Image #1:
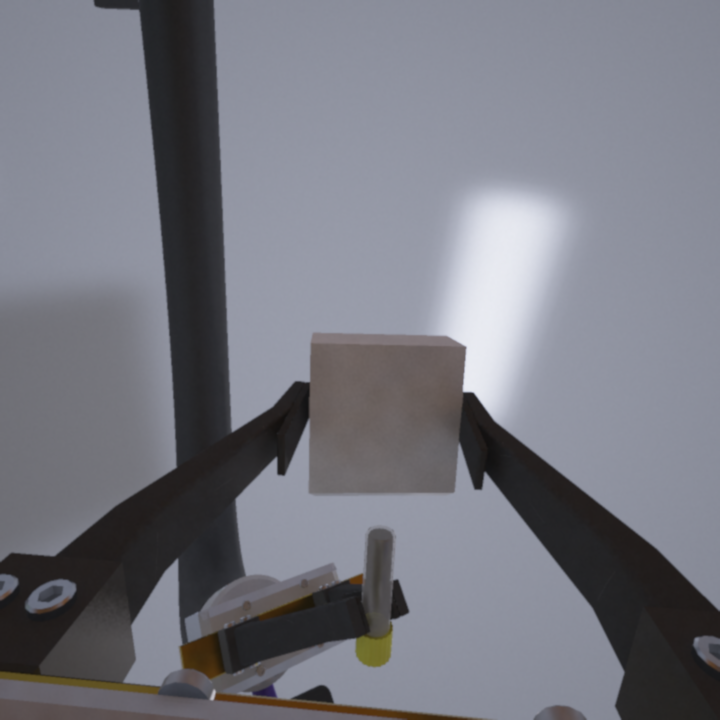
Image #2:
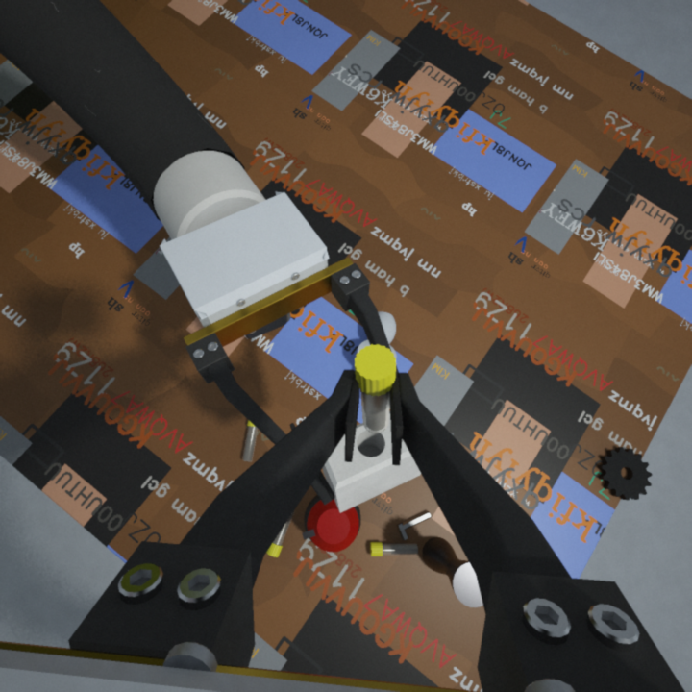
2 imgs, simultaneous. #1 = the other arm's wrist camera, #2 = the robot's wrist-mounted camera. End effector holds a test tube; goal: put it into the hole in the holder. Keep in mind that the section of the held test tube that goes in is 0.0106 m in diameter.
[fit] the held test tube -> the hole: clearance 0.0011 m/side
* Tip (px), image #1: [381, 532]
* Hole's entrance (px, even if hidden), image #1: [374, 482]
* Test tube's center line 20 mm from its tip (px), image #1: [377, 584]
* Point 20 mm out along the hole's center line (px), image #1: [372, 535]
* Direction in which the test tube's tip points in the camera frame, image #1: [0.05, -0.98, -0.17]
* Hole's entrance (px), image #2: [370, 443]
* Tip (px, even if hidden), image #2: [375, 421]
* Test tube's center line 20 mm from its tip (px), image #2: [375, 400]
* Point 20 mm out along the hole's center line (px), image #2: [371, 426]
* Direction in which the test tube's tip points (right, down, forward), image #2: [0.06, 0.55, 0.83]
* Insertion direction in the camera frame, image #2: [0.03, 0.53, 0.85]
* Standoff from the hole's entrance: 17.9 mm
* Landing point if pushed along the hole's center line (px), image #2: [374, 437]
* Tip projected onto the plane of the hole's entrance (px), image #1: [383, 485]
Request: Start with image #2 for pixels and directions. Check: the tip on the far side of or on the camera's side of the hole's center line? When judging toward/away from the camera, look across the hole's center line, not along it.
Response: Far side
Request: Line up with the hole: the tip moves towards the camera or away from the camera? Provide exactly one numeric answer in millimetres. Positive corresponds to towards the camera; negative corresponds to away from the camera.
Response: 2.9
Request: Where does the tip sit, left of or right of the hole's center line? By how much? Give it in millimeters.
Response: 1.5 mm right
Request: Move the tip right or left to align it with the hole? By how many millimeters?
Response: 1.5 mm left
